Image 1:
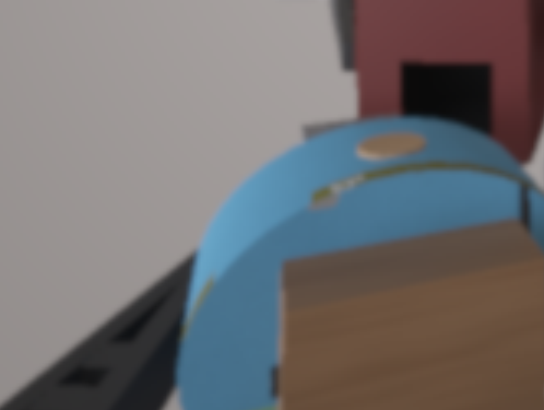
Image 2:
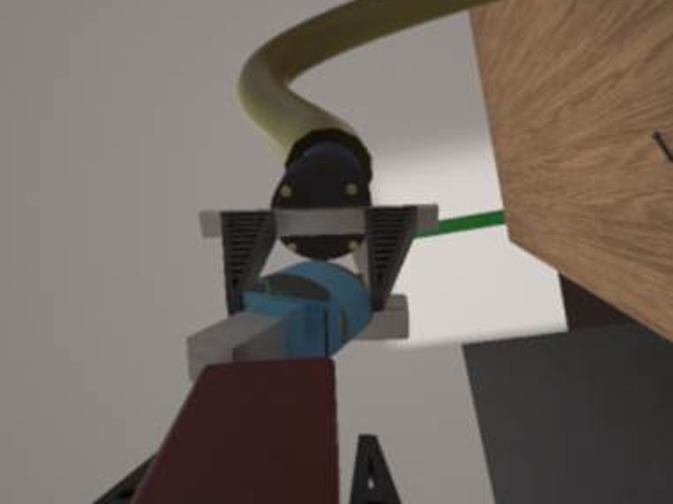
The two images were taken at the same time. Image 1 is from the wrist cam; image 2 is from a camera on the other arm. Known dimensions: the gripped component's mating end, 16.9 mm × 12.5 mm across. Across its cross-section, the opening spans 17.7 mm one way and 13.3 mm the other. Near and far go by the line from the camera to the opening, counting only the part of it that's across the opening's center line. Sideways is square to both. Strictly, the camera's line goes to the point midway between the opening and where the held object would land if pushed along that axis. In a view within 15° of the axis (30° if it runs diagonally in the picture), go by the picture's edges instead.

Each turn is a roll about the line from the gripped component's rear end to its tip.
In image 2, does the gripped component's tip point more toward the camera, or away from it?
toward
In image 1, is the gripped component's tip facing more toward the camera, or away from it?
away
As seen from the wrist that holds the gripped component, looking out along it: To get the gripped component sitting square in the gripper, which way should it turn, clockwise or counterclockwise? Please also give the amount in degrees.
0°
